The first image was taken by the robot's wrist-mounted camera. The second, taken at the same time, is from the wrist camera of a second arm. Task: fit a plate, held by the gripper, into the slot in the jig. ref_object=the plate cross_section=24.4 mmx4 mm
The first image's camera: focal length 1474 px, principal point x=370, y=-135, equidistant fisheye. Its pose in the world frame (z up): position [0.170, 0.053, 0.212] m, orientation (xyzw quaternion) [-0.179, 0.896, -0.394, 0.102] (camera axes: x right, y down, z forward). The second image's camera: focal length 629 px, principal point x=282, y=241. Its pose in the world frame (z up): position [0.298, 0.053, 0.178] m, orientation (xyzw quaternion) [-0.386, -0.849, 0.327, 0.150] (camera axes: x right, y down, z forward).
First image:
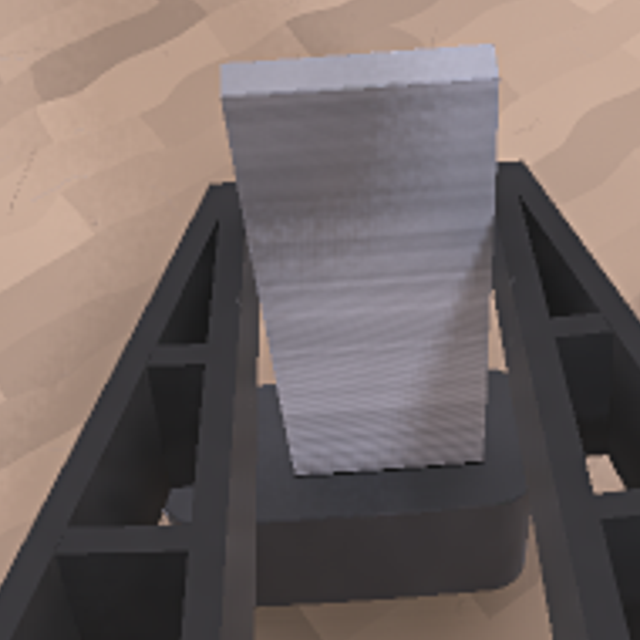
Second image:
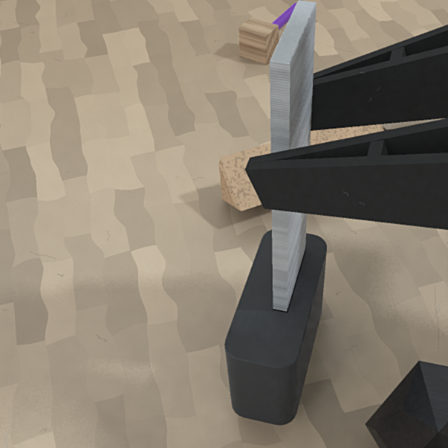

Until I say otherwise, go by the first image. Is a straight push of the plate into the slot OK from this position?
Yes. It's lined up and straight, so push it straight in.
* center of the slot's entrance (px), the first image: x=388, y=456
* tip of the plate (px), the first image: x=388, y=455
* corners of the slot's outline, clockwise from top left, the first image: x=292, y=447, x=481, y=433, x=485, y=463, x=293, y=477
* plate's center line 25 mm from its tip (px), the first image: x=381, y=366
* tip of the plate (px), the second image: x=289, y=277
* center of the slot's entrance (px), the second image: x=290, y=277
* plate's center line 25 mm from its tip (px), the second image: x=290, y=218
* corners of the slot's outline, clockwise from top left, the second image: x=292, y=245, x=306, y=248, x=287, y=312, x=272, y=309
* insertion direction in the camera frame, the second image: [0.00, 0.67, 0.74]
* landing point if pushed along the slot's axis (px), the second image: x=289, y=277
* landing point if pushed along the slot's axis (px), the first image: x=388, y=456
